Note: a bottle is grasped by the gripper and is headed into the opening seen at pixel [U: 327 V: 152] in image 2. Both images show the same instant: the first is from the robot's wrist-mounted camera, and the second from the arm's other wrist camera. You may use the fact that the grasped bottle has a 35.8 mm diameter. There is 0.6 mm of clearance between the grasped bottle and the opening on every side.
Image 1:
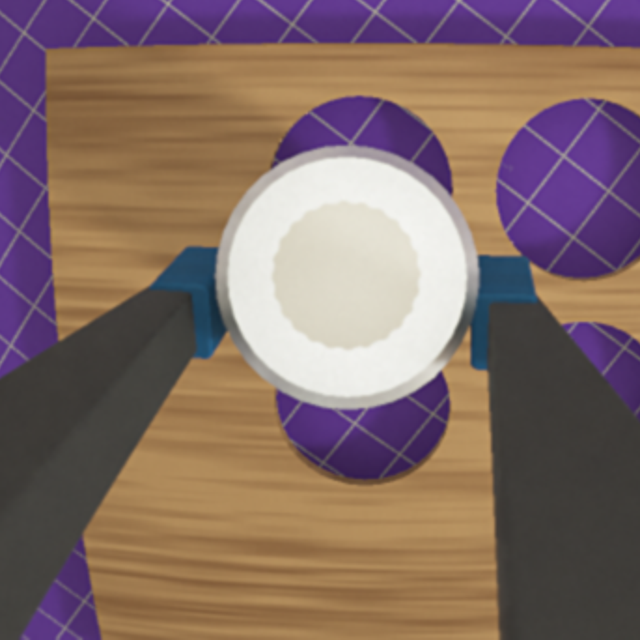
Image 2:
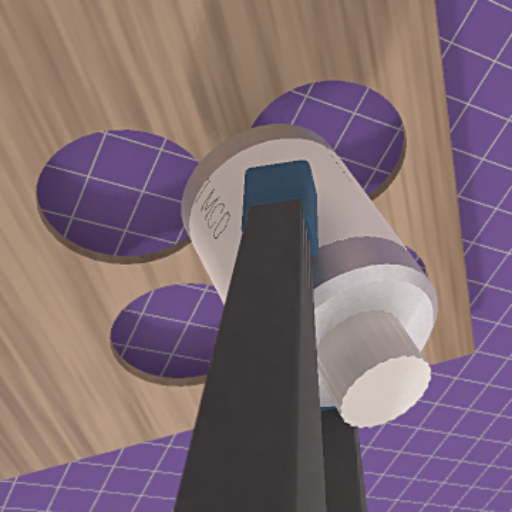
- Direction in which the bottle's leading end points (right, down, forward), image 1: [-0.10, 0.14, 0.99]
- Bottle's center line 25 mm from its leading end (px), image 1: (348, 279)

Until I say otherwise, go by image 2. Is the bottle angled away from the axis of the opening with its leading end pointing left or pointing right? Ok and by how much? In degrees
13.5 degrees left

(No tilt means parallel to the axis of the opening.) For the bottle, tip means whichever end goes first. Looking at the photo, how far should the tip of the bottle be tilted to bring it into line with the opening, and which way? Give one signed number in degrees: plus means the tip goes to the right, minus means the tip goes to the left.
13.5°
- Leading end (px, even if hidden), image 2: (260, 189)
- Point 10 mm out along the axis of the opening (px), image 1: (355, 196)
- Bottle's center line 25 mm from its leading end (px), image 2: (305, 262)
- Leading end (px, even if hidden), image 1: (349, 280)
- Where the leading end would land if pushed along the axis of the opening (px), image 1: (353, 270)
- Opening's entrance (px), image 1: (359, 189)
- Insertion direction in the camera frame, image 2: [-0.26, -0.67, 0.70]
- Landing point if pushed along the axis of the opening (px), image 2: (255, 165)
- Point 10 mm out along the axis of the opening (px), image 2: (335, 178)

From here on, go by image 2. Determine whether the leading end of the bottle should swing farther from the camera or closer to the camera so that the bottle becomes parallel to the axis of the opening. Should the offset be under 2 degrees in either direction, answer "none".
Farther

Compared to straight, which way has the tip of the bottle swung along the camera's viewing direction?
Toward the camera
